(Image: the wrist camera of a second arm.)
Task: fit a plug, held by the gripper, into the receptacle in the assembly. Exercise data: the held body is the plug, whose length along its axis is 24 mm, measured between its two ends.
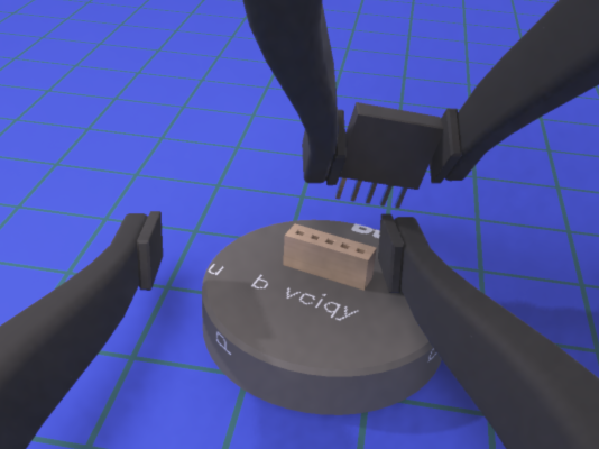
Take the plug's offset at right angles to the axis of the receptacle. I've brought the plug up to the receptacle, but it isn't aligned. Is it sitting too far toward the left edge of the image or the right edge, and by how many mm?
The right edge, 7.1 mm
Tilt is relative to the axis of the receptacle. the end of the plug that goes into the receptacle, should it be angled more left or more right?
right
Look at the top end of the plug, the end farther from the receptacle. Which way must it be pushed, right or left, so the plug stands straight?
Left
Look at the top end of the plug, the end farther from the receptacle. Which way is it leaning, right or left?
Right
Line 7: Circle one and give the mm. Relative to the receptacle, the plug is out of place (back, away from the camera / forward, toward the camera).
Back, away from the camera, 12.5 mm
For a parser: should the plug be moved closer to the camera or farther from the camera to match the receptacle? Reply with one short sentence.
It should be moved closer to the camera.
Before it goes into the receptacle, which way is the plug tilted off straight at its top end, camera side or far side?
Camera side
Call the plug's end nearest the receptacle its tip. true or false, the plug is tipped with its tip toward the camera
false
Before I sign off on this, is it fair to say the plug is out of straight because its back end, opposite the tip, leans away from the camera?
No
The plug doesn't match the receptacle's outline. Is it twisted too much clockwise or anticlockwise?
anticlockwise
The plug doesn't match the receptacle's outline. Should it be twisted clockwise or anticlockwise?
clockwise
